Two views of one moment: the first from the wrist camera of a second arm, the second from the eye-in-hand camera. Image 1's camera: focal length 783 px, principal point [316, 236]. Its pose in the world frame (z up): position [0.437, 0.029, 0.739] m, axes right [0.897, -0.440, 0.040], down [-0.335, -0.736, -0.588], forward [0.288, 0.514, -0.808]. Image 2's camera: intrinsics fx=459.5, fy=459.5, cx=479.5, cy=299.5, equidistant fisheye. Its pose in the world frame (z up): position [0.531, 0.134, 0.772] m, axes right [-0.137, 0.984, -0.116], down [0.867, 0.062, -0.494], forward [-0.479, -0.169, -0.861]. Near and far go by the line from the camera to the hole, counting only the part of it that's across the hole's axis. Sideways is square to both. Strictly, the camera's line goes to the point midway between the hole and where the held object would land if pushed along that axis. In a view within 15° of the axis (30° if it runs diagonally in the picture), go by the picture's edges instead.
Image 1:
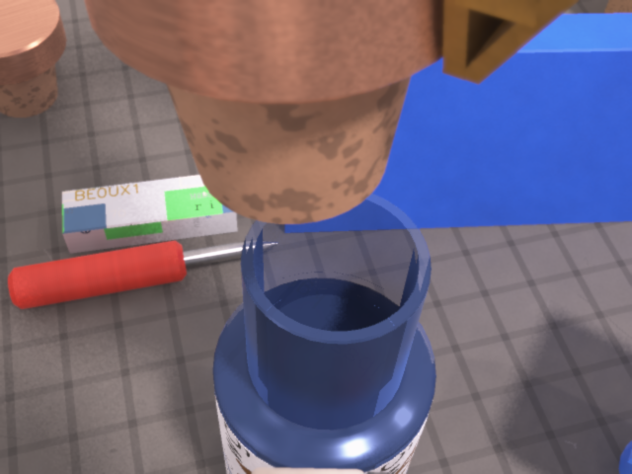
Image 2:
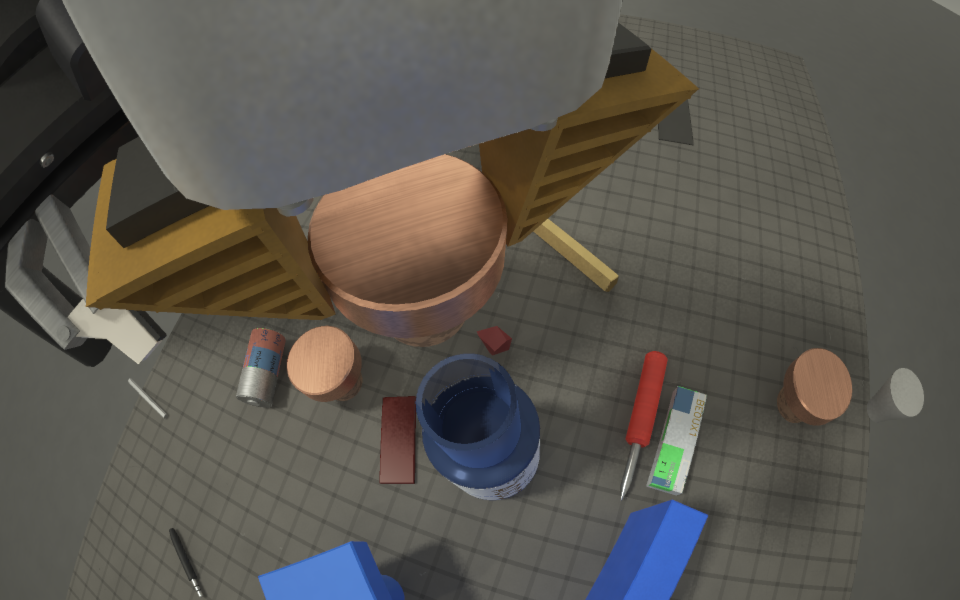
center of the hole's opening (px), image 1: [336, 258]
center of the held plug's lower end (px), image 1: [292, 155]
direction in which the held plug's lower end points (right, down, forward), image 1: [0.01, 0.67, 0.74]
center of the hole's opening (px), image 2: [465, 400]
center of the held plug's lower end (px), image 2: [423, 305]
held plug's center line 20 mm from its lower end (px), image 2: [415, 268]
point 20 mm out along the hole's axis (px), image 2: [456, 382]
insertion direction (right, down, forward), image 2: [0.12, 0.49, 0.86]
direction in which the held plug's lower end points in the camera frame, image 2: [0.00, 0.48, 0.88]
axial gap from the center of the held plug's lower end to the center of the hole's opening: 44.8 mm
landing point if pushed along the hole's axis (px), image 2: [450, 362]
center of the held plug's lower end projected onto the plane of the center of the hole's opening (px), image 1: [288, 316]
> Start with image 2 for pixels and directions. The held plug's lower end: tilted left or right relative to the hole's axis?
left
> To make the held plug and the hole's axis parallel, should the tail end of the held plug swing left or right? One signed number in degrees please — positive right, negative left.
-6
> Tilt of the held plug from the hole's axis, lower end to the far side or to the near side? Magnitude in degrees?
4° to the far side
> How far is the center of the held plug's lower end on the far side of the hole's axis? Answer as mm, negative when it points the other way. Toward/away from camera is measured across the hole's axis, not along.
16.3
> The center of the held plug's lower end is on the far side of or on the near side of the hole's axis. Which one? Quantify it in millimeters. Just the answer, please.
16.3 mm to the far side
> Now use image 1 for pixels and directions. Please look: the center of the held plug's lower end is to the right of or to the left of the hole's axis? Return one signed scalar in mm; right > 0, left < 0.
-8.4
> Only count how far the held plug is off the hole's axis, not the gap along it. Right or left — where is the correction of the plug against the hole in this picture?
Right
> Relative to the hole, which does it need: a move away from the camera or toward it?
away
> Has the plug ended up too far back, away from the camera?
No
